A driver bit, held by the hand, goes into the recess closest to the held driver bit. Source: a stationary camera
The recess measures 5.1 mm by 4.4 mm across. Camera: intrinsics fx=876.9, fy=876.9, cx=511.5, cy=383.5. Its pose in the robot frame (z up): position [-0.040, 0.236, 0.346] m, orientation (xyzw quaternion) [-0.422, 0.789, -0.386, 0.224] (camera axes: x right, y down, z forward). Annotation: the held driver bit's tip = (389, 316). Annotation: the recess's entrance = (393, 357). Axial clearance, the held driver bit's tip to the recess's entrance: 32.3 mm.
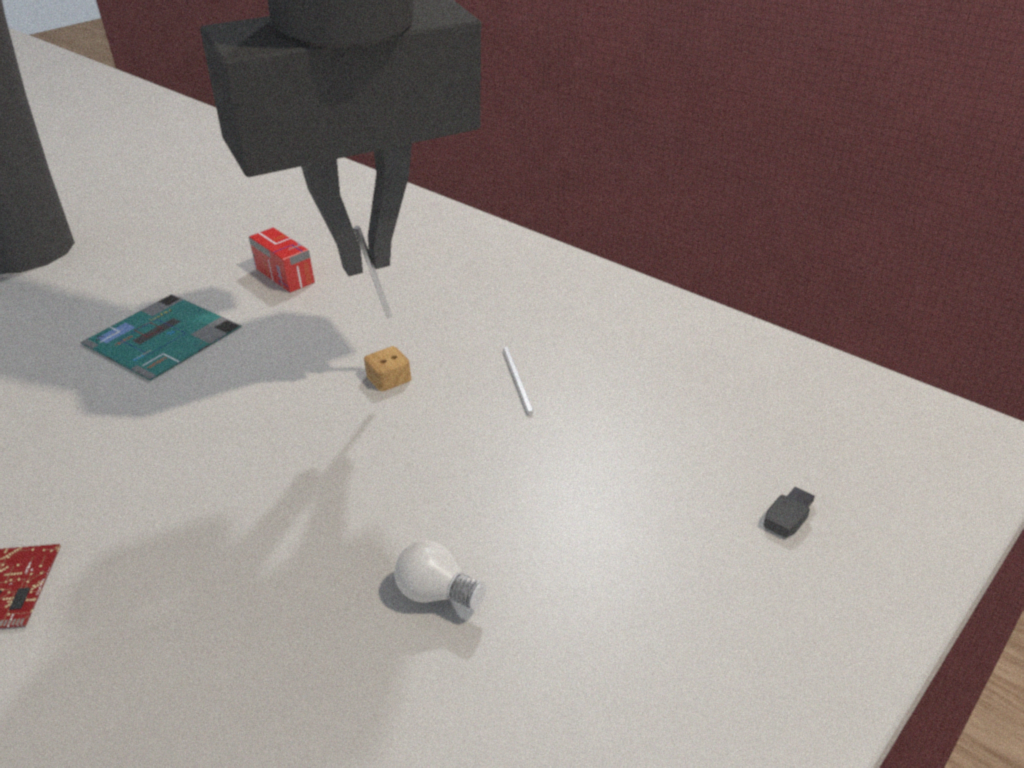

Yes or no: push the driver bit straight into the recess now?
No. Swing the driver bit's top 9 deg right and 10 deg farther from the camera, pivoting on its tip. Twist it 5 deg counterclockwise, as seen from its top. Shift the driver bit 0.6 mm left and 0.7 mm farther from the camera. Then push it straight in.

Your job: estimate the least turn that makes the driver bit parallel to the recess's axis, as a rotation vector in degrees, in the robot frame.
[12, 6, 0]

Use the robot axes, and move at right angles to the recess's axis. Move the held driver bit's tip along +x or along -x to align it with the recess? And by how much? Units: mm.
+x, 0.8 mm
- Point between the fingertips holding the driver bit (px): (366, 266)
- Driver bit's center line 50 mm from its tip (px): (367, 256)
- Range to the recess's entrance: 58.2 cm
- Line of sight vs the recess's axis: 55 deg
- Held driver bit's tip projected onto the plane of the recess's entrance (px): (394, 357)
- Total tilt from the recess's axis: 14 deg
